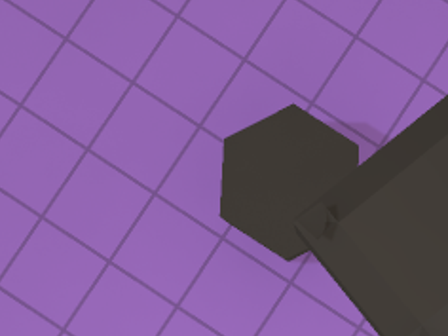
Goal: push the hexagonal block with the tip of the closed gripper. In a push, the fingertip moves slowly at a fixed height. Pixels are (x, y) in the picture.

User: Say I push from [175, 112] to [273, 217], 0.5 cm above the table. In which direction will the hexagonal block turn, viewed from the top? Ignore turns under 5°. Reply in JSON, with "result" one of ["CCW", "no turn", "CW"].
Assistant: {"result": "CCW"}
